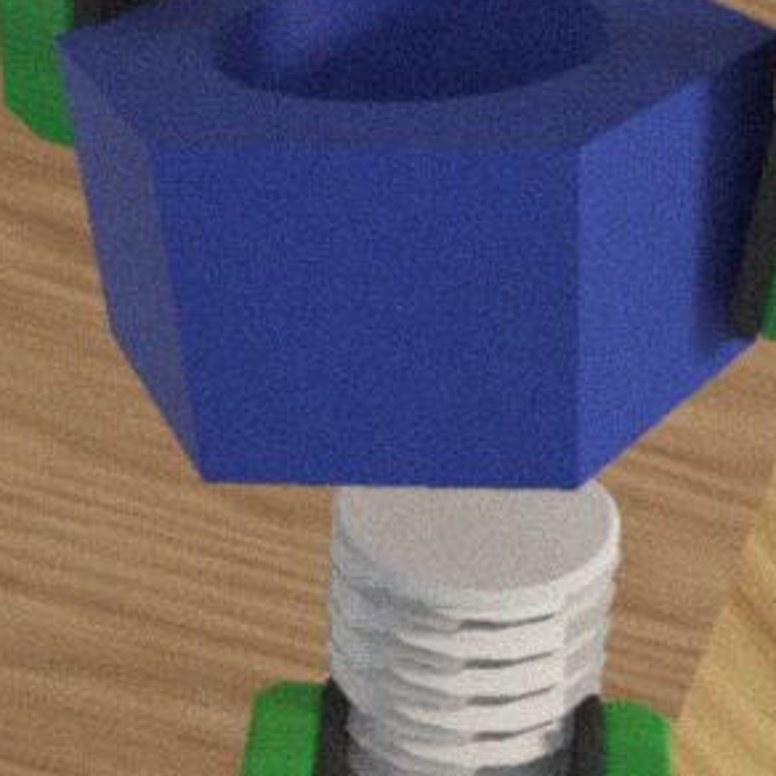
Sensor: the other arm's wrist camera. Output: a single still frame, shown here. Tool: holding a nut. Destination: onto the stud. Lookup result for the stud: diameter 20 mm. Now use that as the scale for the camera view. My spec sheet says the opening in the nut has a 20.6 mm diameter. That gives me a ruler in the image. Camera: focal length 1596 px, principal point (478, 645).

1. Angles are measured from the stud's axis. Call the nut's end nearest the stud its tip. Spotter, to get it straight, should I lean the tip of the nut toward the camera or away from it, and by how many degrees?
Away from the camera, 2°
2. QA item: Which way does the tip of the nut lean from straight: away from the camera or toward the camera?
The tip leans 2° toward the camera.
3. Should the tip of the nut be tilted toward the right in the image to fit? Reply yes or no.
no
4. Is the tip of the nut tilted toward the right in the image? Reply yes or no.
yes
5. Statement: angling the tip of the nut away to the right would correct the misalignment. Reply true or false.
false
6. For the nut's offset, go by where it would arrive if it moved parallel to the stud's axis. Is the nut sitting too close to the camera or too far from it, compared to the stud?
Too close
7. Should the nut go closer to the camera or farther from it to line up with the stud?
Farther
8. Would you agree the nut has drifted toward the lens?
Yes
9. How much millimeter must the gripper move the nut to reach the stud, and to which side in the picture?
3.6 mm to the right
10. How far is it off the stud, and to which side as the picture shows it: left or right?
3.6 mm to the left
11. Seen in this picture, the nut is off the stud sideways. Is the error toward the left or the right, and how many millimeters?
Toward the left, 3.6 mm
